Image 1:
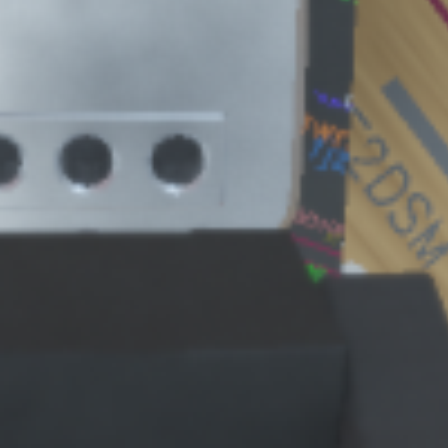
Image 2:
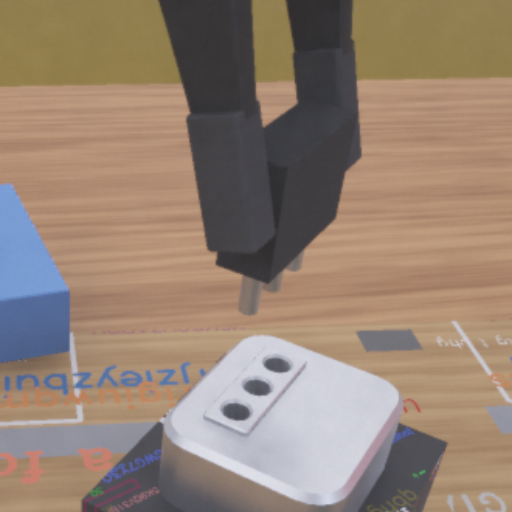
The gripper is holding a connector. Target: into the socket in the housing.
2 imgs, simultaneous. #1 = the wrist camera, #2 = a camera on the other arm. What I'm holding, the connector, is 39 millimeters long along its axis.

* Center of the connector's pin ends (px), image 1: [88, 248]
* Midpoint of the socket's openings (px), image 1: [86, 162]
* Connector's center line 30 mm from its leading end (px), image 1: [89, 378]
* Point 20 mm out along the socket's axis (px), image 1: [86, 210]
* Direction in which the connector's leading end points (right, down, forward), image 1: [0.00, -0.17, 0.99]
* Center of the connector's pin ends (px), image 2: [270, 287]
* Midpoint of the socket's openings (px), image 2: [257, 385]
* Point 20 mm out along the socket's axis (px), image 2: [269, 322]
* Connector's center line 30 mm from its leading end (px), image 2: [290, 168]
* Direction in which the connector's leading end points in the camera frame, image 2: [-0.06, 0.76, 0.65]
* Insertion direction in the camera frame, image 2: [-0.06, 0.76, 0.65]
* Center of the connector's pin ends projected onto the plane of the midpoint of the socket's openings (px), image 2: [254, 384]
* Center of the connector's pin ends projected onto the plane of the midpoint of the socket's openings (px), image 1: [88, 170]
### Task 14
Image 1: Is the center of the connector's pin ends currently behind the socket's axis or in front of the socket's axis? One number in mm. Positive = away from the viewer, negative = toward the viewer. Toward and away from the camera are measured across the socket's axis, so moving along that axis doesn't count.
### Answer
1.0
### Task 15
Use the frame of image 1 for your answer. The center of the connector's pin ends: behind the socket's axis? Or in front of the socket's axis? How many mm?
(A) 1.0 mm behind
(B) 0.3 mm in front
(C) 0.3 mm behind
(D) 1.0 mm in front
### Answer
A
